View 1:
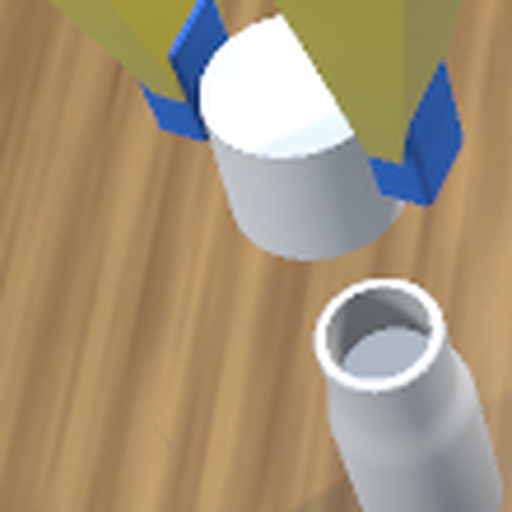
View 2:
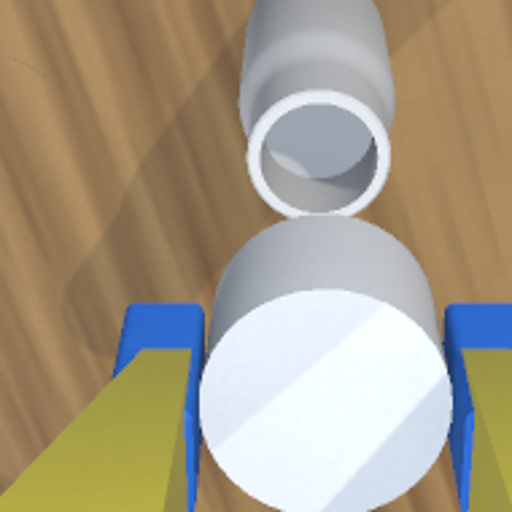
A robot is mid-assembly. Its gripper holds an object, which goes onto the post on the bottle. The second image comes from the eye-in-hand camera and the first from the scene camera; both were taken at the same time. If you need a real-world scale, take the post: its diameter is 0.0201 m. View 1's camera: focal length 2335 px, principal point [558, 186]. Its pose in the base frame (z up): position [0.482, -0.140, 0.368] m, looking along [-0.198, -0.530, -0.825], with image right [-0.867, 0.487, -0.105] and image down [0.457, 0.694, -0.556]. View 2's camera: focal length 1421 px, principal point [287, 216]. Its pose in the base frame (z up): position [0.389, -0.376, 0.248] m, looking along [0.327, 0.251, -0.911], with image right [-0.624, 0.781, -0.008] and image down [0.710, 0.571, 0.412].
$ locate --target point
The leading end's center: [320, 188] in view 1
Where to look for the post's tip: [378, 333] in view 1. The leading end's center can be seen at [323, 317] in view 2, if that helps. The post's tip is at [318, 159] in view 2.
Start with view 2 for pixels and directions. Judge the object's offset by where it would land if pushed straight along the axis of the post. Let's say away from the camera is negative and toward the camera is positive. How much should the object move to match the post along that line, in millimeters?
+1.9 mm
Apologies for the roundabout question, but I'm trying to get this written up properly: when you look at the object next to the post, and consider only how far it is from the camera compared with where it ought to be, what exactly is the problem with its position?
It's too far from the camera
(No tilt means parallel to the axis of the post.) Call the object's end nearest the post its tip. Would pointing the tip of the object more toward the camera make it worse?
No
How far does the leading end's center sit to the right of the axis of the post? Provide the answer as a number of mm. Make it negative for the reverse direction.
-0.1
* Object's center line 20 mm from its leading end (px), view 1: [296, 93]
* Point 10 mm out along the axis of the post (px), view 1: [367, 299]
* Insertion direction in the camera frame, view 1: [0.10, 0.56, 0.82]
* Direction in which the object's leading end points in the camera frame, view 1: [0.08, 0.62, 0.78]
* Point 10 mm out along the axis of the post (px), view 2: [319, 187]
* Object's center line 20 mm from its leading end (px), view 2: [325, 397]
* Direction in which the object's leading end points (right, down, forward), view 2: [0.01, -0.33, 0.94]
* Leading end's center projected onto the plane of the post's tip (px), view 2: [318, 171]
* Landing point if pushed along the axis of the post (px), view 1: [373, 343]
